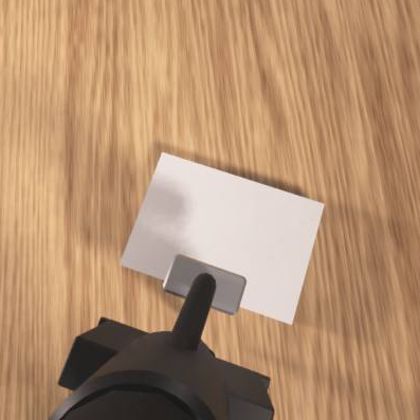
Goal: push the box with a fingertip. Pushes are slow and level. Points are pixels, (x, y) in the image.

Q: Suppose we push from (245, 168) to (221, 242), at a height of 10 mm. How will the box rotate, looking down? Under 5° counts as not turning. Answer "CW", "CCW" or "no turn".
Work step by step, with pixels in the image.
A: In the image, it goes mostly down.
The center of mass is at (223, 235).
The push's line passes through the center of mass.
Pushing down, through the center of mass, slides it with almost no turn.
Answer: no turn
